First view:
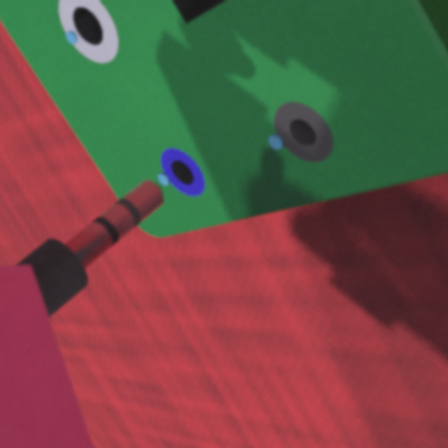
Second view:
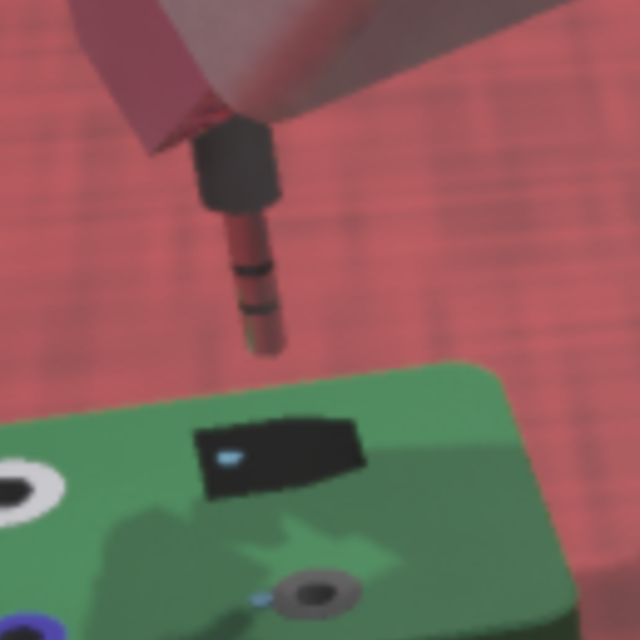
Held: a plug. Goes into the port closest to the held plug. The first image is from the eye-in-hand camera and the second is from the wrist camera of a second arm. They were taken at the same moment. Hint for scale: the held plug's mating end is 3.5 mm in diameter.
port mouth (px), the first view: [303, 132]
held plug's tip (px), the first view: [155, 190]
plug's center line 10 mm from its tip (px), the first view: [92, 241]
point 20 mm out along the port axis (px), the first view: [190, 228]
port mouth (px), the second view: [315, 594]
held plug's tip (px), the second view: [268, 350]
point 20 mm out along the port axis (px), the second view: [281, 393]
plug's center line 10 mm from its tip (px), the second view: [249, 241]
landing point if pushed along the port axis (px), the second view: [304, 559]
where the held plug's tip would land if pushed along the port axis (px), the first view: [276, 91]

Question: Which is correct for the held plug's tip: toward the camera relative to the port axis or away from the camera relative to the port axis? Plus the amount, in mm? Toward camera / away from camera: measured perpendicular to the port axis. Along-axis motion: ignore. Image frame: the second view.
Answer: 6 mm away

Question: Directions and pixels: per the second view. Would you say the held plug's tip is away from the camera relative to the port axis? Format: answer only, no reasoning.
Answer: yes

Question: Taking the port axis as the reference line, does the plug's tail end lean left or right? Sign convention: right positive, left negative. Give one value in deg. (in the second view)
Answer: 0
